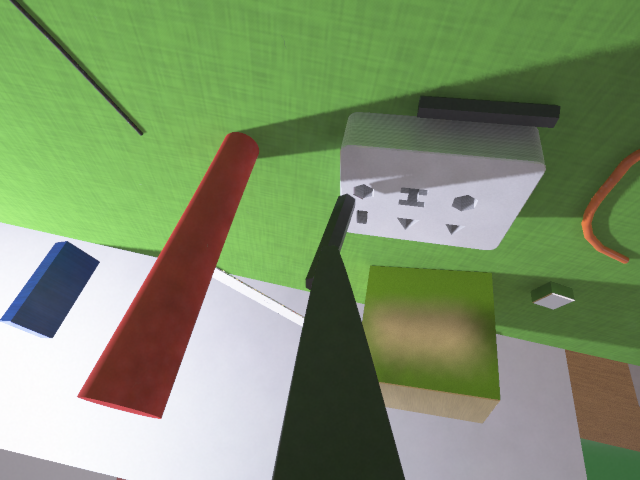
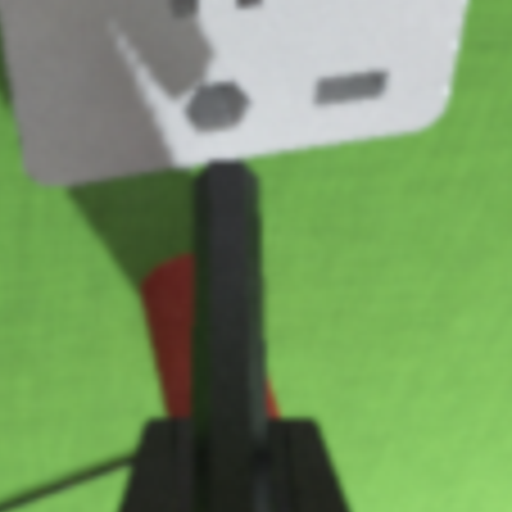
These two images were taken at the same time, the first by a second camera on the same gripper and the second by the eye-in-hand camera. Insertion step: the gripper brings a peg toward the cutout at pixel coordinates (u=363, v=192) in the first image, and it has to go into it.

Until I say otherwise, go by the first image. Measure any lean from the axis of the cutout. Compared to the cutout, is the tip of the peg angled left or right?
Right.
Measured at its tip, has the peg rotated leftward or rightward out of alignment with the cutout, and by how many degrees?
Rightward, 5°
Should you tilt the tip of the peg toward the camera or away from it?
toward
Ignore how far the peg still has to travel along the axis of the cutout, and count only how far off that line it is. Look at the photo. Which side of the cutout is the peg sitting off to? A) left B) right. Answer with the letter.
A
